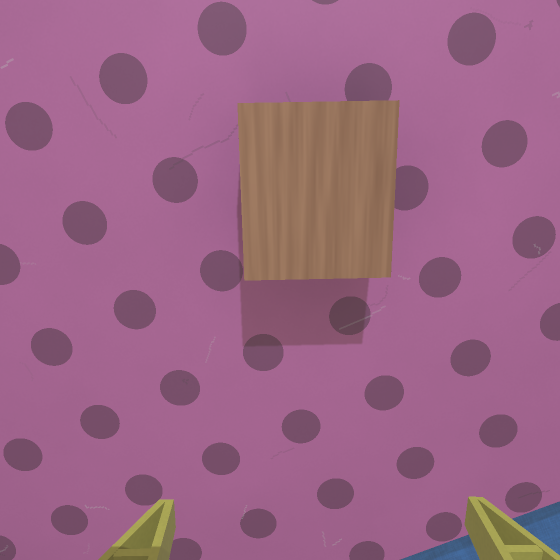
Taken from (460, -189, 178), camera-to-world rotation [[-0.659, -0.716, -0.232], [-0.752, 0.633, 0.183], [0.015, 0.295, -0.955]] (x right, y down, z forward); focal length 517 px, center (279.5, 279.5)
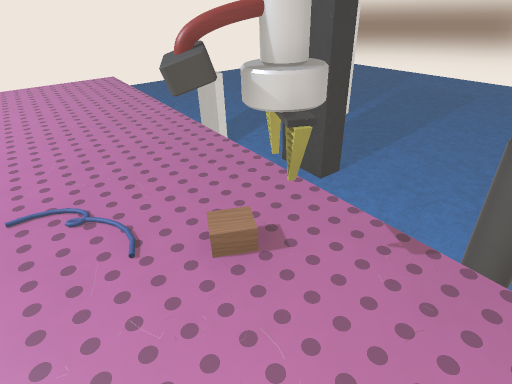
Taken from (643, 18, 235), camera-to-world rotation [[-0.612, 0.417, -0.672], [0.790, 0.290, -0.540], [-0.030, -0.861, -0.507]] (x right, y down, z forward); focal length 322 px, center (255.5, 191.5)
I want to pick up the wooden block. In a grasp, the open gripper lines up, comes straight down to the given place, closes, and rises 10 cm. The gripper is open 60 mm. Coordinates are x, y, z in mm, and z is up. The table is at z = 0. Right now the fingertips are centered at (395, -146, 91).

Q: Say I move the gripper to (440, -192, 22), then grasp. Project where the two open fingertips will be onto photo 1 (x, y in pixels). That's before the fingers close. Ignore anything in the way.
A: (221, 163) and (424, 164)

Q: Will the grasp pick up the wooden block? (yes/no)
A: yes

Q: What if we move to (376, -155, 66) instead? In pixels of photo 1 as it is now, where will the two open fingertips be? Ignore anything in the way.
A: (271, 467) and (505, 465)

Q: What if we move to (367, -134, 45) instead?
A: (238, 480) and (432, 479)

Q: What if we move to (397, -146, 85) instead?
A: (172, 486) and (450, 484)

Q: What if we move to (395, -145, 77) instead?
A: (185, 471) and (443, 469)
